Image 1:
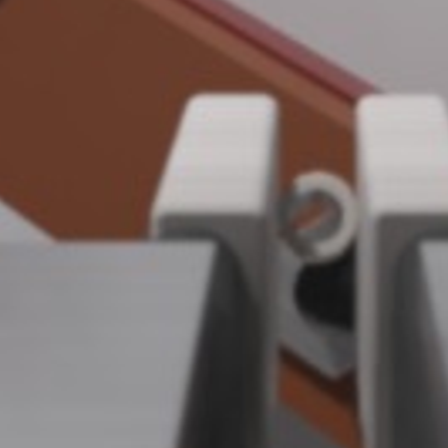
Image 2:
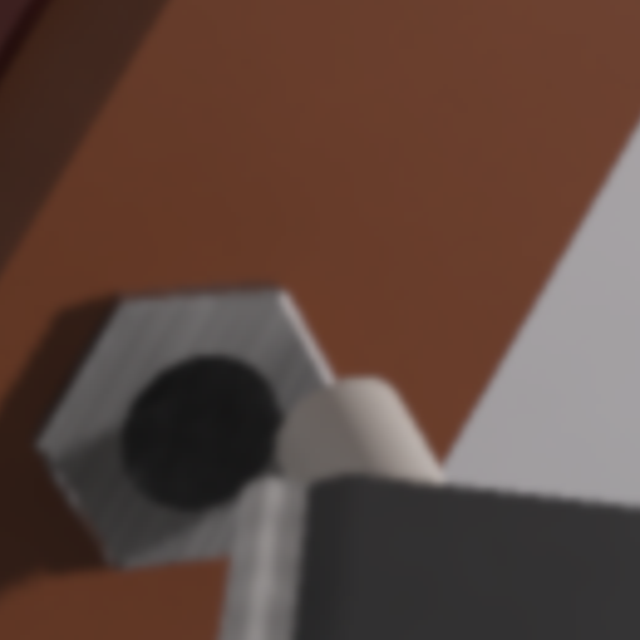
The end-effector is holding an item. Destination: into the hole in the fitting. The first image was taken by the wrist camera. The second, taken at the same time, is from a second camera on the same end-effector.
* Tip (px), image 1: [317, 228]
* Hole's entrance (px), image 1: [332, 293]
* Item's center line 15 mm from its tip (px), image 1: [317, 222]
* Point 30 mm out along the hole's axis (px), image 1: [212, 314]
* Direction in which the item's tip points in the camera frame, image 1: [0.00, 0.23, 0.97]
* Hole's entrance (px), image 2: [201, 432]
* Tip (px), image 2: [339, 429]
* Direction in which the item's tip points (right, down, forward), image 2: [-0.44, -0.47, 0.76]
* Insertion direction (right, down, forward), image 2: [-0.44, -0.15, 0.89]
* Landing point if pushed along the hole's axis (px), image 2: [320, 409]
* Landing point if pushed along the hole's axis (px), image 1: [327, 228]
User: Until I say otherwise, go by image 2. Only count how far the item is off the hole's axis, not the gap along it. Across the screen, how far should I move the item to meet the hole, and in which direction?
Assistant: 6.6 mm to the left
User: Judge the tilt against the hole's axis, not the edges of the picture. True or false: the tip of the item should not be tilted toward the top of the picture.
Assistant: True
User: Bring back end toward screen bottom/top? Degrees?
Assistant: Toward screen top, 19.9°
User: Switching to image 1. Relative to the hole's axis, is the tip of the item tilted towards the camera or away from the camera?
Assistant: Away
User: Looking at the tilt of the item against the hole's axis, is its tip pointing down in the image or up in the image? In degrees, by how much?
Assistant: 0.9° down
